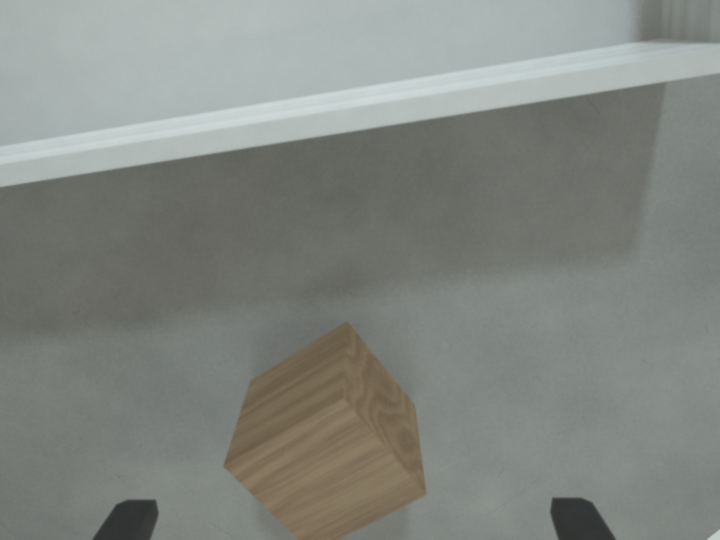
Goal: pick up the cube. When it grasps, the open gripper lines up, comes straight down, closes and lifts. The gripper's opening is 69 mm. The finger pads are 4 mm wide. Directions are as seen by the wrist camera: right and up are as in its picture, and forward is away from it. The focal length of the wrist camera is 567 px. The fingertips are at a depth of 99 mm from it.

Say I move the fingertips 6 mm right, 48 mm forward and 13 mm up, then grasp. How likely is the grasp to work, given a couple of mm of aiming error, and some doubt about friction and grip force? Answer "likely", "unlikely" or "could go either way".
could go either way

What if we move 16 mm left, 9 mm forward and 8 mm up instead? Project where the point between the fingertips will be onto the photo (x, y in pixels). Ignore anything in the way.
[268, 441]
